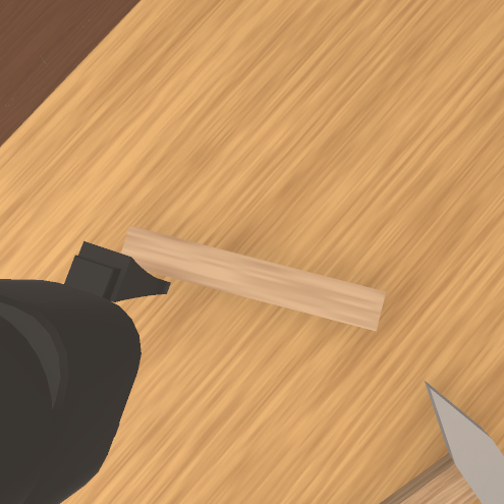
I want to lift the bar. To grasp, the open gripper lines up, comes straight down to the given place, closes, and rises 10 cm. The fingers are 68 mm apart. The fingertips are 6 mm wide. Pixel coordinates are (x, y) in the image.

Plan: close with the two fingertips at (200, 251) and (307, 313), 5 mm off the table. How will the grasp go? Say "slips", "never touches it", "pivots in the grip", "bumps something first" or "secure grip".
bumps something first
